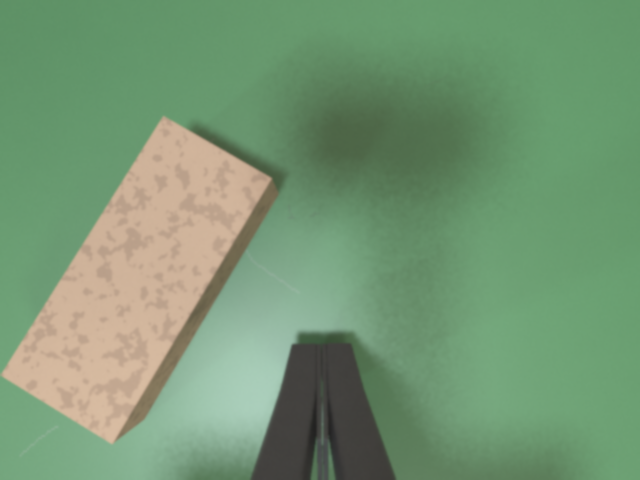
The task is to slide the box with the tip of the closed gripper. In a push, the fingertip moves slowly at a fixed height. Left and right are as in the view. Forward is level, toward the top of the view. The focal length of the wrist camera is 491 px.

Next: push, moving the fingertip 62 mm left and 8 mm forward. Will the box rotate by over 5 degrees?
Yes.

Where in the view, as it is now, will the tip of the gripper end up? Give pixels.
(112, 337)

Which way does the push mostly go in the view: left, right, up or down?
left

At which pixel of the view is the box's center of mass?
(153, 275)

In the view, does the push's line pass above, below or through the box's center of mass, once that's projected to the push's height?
Below it

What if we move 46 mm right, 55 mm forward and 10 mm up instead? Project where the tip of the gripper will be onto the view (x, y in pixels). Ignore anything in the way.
(483, 176)
